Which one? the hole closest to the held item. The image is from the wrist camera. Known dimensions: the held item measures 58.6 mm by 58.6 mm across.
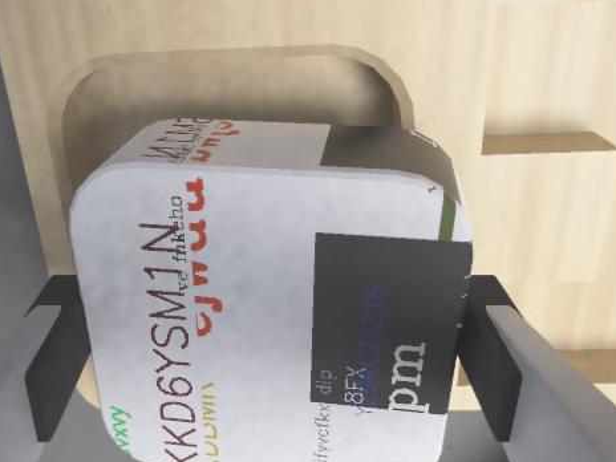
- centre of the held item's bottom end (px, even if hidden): [284, 277]
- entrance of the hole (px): [236, 229]
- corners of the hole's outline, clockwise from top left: [44, 68], [407, 53], [392, 360], [103, 366]
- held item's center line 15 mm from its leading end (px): [271, 320]
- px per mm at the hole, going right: 5.3
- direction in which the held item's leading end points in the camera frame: [0.16, -0.49, 0.86]
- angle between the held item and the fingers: 9°
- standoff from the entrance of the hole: 4.4 mm
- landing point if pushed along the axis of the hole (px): [284, 267]

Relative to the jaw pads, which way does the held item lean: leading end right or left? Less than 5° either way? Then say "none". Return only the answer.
right

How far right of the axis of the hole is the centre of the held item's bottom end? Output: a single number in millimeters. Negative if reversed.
10.0

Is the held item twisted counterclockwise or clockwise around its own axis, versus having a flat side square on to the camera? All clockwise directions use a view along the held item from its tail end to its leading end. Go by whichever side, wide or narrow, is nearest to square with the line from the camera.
counterclockwise

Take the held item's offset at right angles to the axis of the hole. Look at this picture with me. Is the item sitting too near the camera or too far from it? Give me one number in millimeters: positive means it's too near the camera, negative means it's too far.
-6.5 mm

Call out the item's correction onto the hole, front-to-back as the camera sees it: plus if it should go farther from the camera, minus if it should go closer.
-6.5 mm

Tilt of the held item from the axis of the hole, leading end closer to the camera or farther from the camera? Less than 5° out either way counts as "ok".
ok

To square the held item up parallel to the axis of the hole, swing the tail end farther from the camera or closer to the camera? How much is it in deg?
3° closer

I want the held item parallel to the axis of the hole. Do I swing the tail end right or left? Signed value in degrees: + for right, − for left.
7

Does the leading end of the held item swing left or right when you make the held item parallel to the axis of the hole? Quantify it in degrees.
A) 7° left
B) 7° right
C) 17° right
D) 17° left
A

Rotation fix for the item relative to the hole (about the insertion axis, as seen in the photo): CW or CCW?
CCW
